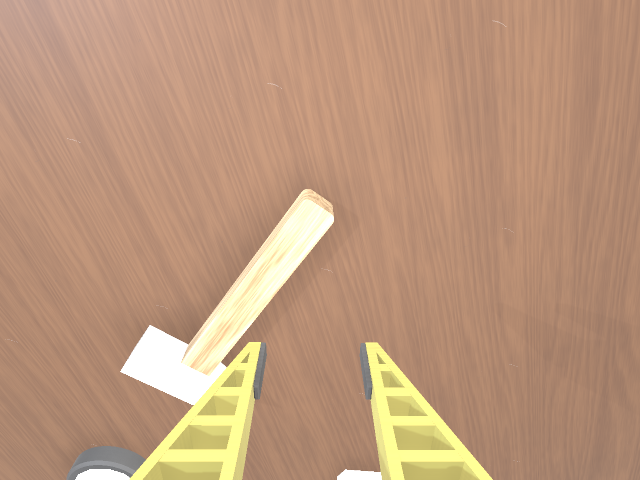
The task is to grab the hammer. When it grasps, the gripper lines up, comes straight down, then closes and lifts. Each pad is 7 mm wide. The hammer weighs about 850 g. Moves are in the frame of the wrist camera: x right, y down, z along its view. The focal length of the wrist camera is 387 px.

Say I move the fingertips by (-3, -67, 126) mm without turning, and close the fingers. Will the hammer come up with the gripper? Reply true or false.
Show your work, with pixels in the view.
Open fingertips: (286, 207) and (337, 207)
Their height above the table: 27 mm
Way in: clear.
Between the pads: nothing. They close 3 mm short of it.
Answer: false

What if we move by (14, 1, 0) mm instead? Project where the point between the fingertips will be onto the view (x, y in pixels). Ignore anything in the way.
(349, 350)

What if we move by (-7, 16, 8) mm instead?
(297, 382)

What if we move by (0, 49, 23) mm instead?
(314, 441)

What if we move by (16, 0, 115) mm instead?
(339, 302)

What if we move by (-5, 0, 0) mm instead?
(300, 348)

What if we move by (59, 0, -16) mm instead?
(477, 361)

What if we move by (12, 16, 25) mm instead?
(340, 368)

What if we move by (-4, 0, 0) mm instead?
(303, 348)
